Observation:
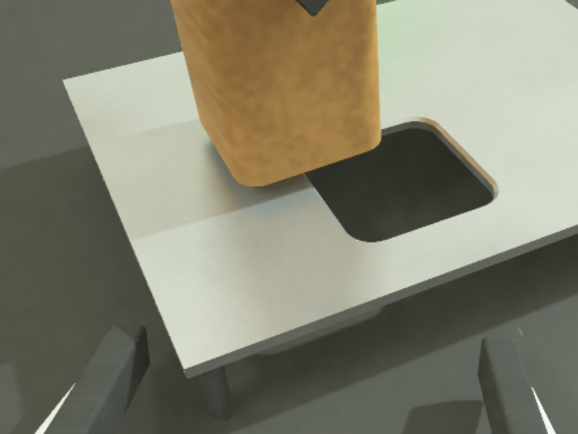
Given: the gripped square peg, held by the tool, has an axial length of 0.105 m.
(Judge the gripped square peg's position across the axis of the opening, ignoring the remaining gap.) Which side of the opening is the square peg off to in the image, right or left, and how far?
Left, 24.8 mm

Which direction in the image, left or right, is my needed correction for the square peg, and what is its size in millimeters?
Right, 24.8 mm

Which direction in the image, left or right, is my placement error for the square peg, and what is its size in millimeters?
Left, 24.8 mm

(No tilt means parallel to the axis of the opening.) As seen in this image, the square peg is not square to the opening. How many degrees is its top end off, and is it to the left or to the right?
2 degrees, to the left

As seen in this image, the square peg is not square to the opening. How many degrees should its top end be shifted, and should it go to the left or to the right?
2 degrees, to the right

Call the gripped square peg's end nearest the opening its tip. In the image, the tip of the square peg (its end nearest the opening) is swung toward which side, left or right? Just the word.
right

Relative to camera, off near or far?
Far

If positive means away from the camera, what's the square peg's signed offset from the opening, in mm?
+13.1 mm
